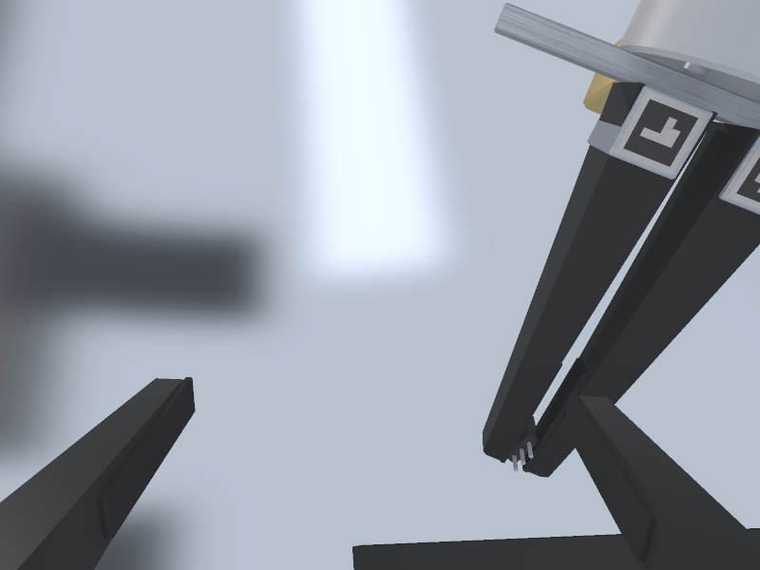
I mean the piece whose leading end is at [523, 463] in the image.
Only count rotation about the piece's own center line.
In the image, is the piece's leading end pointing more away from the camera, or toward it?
Toward

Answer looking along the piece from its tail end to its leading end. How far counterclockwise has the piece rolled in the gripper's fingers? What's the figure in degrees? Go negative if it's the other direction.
+16

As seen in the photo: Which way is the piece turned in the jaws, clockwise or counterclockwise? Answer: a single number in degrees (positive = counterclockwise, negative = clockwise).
-16
